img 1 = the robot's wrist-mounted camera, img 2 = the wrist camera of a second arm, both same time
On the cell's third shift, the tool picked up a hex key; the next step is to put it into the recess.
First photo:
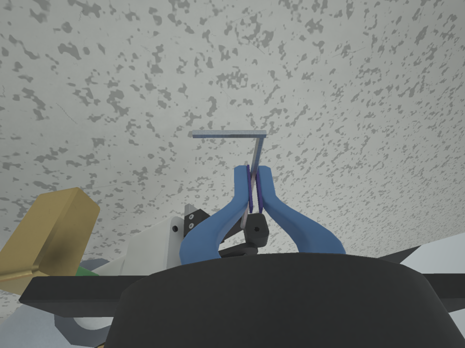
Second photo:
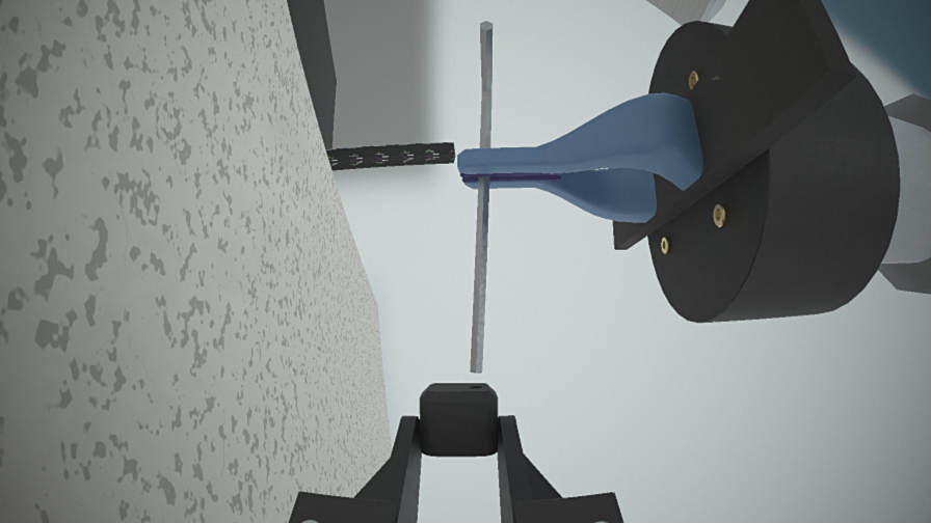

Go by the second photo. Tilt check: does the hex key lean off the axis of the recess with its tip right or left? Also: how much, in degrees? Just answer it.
left, 3 degrees
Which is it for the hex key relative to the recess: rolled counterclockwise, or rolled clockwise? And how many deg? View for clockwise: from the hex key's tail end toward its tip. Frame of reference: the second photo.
Hard to tell from this view: probably between 32 degrees clockwise and 2 degrees counterclockwise. I'd look again from closer, or from another side.
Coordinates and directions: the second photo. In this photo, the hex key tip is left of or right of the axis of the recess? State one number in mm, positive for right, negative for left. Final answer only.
0.2
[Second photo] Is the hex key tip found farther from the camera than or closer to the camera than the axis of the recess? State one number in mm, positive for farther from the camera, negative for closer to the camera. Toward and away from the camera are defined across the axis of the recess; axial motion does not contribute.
-9.5
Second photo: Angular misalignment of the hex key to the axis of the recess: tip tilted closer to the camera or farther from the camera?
closer
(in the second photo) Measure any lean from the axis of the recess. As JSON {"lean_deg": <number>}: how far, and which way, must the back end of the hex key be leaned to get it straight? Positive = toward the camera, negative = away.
{"lean_deg": 4}
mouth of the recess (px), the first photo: (256, 229)
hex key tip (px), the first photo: (242, 226)
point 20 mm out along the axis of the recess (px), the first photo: (259, 211)
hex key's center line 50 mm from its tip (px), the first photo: (253, 173)
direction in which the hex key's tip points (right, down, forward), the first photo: [-0.07, 0.68, 0.73]
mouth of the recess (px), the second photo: (475, 387)
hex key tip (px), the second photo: (476, 372)
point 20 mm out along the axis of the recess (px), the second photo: (474, 307)
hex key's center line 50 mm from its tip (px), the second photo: (484, 162)
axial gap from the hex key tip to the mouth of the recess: 5.4 mm
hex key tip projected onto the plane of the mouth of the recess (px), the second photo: (476, 395)
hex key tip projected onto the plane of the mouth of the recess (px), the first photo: (242, 231)
